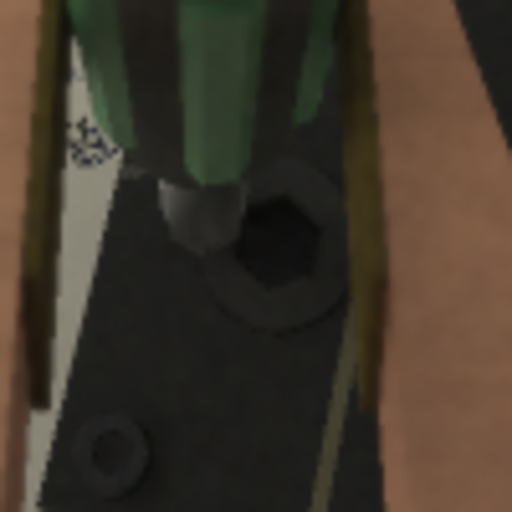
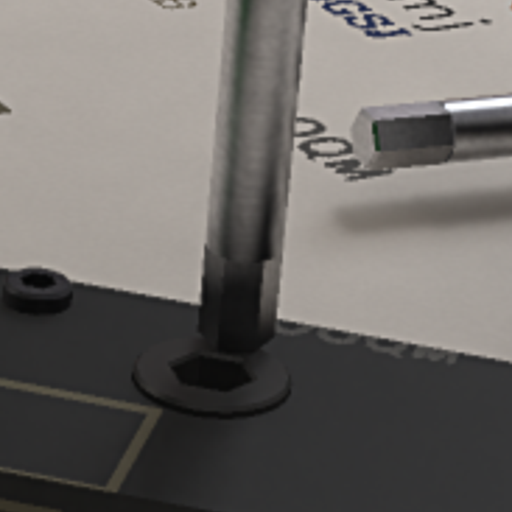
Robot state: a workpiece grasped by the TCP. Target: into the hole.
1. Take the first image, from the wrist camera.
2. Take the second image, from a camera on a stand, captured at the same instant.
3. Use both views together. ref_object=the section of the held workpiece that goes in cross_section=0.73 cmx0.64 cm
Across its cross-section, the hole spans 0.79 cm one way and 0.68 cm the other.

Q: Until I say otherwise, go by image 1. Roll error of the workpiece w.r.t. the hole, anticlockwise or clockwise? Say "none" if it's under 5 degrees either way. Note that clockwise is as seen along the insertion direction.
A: anticlockwise
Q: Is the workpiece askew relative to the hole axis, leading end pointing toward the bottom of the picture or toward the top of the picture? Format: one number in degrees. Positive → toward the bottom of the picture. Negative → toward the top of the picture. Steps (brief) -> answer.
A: Leading end at [203, 215]
50 mm back along its center line: [203, 107]
If it were straight, that would be at [172, 98]
The difference has a component of 9.4 px toward the bottom of the picture
At about 14.7 px/mm, that's 9.4 / 14.7 = 0.6 mm
Its top leans asin(0.6 / 50) = 1° that way, so its leading end points toward the top of the picture
So: -1
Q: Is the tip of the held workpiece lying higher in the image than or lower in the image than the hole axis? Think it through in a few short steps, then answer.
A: Leading end at [203, 215], hole at [278, 241]
Gap along the axis ≈ 0.3 mm
Pushed straight in, it lands at [204, 216]
Its miss has a component of 26.0 px toward the top of the picture
Scale that way ≈ 11.96 px/mm
Offset = 26.0 / 11.96 = 2.2 mm
So: higher
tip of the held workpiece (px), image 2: [235, 338]
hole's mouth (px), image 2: [212, 370]
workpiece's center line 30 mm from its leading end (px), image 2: [262, 48]
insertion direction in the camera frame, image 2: [-0.11, 0.90, 0.42]
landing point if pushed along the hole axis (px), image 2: [235, 341]
